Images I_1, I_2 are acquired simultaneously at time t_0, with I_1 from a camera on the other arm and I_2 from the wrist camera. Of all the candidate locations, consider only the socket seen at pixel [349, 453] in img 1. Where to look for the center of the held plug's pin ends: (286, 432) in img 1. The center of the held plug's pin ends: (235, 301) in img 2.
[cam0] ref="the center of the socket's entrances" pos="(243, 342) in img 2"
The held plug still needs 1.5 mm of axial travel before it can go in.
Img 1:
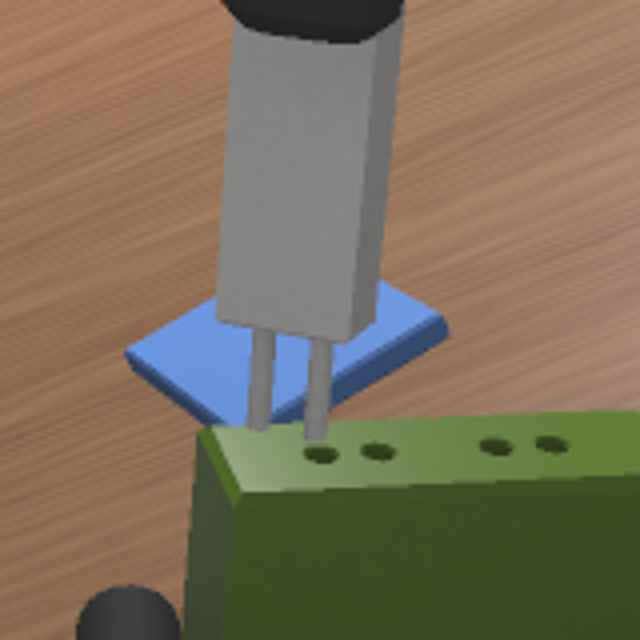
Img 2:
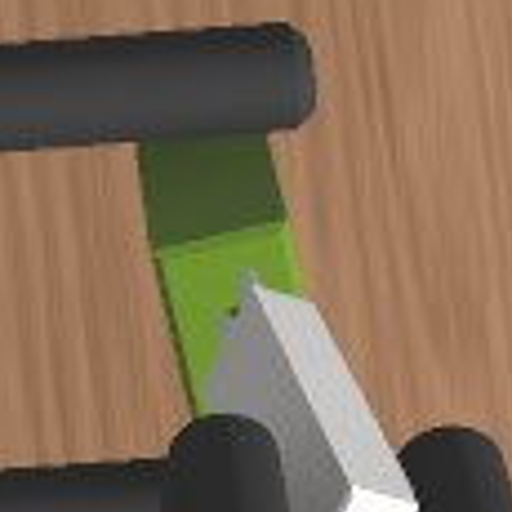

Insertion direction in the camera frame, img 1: [-0.06, 0.82, 0.56]
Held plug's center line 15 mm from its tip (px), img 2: (284, 406)
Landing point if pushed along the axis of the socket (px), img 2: (233, 291)
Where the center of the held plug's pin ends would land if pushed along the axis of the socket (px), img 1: (283, 455)

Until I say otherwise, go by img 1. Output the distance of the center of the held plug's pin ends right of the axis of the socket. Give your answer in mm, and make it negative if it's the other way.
-3.8

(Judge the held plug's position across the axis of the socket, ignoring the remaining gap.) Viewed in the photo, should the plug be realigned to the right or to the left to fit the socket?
Right

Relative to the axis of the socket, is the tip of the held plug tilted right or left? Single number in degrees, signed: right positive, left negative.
1

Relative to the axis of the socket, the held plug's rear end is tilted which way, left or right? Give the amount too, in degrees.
Left, 1 degree

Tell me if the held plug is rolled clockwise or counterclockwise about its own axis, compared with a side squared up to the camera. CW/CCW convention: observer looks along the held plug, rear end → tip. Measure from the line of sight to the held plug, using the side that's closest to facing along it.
Clockwise

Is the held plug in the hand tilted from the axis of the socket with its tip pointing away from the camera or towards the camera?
Towards

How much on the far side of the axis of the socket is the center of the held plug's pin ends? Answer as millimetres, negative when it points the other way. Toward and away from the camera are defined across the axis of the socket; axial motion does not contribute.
-1.2

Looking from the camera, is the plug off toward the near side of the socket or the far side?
Near side

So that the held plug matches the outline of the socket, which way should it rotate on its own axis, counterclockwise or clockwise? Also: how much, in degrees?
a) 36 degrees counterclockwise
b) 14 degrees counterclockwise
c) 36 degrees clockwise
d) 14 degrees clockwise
a

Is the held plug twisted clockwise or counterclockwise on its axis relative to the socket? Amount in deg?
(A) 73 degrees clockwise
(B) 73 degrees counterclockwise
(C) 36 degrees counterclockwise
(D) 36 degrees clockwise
D
